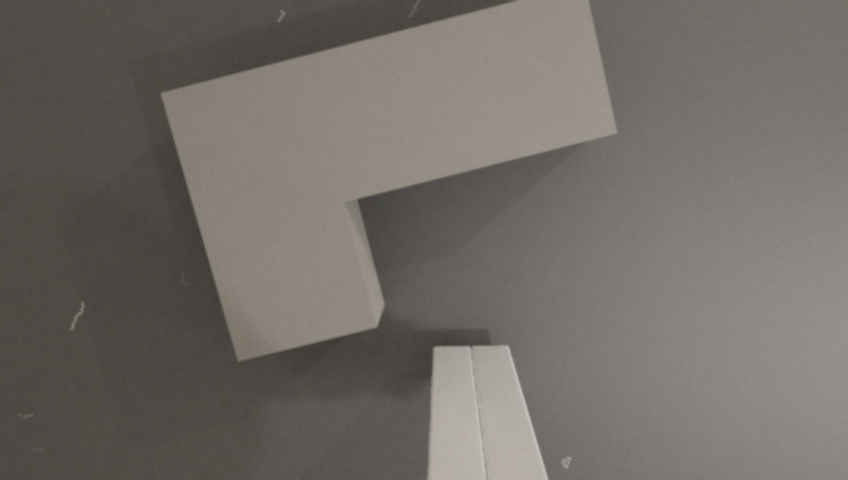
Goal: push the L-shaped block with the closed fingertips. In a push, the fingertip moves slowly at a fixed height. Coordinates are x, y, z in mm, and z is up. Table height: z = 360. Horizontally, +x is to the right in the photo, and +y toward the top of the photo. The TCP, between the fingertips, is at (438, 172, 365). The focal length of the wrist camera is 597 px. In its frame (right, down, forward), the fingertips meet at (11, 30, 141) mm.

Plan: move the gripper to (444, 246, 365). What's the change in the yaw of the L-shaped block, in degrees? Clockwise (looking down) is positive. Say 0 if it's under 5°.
-32
